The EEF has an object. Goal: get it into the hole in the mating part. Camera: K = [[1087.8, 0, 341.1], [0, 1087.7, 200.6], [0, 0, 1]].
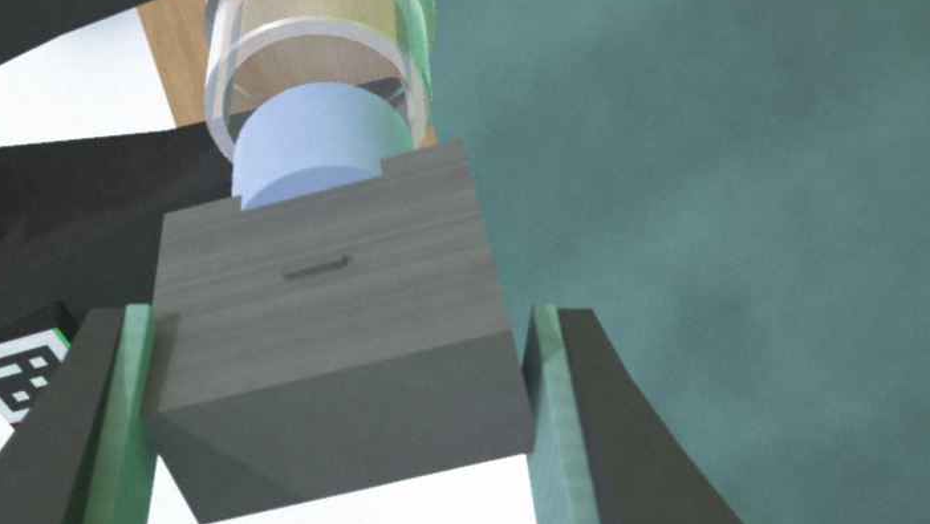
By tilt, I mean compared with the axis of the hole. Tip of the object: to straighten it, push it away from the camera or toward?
Toward
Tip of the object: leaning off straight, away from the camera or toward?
Away
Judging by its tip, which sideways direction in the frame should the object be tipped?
Right
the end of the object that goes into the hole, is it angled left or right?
left
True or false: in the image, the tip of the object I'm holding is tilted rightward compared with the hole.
False
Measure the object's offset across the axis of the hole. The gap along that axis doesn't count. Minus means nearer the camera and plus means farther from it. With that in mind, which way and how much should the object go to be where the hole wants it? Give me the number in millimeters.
-3 mm
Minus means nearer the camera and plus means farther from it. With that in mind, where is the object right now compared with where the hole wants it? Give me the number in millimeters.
+3 mm
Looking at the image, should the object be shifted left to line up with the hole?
Yes
